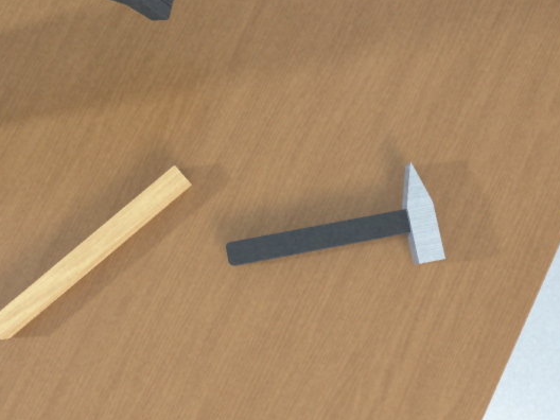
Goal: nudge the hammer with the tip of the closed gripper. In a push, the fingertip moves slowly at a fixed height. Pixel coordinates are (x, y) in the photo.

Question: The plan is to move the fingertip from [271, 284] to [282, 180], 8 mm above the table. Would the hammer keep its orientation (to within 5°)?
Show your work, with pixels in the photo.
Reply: In the photo, it goes mostly up.
The center of mass is at [409, 223].
The push's line passes left of the center of mass.
Pushing up, left of the center of mass, turns it clockwise.
Answer: No.
